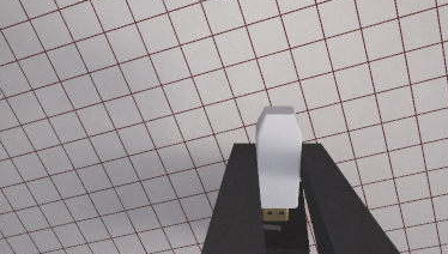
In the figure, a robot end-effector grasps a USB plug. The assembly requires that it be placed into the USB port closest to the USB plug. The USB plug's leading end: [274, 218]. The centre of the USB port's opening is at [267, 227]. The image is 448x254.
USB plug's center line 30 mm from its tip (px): [278, 133]
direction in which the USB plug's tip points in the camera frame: [0.00, 0.93, 0.37]
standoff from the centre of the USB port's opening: 4.7 mm
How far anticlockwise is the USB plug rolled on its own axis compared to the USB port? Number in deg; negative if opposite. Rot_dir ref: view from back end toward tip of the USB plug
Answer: 5
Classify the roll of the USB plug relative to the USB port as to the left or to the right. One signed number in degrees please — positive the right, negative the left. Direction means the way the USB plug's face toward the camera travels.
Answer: 5
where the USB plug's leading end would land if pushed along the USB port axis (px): [274, 230]
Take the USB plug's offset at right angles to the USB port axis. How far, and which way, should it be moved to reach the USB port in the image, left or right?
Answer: 2.3 mm left
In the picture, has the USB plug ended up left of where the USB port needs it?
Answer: No
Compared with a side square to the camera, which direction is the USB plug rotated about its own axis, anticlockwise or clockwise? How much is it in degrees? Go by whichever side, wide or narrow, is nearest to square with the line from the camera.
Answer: anticlockwise, 6 degrees
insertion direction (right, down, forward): [0.00, 0.93, 0.37]
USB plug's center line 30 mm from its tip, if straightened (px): [278, 133]
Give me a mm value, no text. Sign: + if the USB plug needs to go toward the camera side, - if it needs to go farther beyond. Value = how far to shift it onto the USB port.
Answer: -1.1
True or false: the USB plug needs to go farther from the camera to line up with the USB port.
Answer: True
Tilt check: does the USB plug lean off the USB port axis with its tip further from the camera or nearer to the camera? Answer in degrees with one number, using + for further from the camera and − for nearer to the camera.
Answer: 0
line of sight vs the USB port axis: 49 degrees
